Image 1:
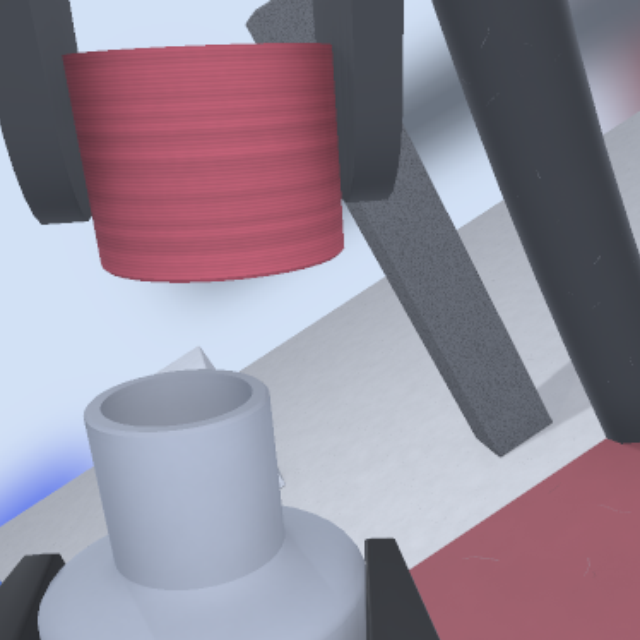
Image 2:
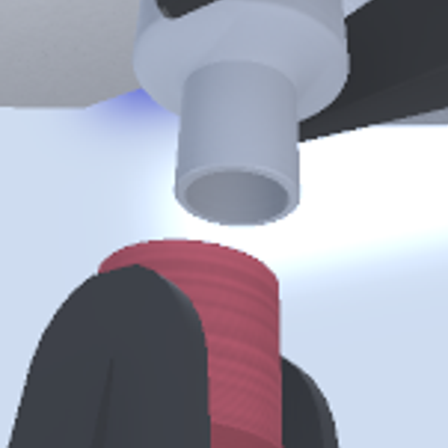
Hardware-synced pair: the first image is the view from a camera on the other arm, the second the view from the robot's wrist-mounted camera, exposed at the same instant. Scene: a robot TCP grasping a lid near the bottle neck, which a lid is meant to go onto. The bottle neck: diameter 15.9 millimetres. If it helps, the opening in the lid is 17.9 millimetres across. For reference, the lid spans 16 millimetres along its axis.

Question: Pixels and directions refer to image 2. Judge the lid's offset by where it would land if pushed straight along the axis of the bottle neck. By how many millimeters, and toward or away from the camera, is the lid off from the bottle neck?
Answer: 3.1 mm toward the camera.
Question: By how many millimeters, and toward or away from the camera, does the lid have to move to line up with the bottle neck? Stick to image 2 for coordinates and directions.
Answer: 3.1 mm away from the camera.
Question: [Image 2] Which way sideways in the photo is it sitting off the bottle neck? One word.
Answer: left
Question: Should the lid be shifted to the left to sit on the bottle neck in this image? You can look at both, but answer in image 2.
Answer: No
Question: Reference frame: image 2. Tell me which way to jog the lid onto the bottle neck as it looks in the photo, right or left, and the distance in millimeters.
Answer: Right, 5.4 millimeters
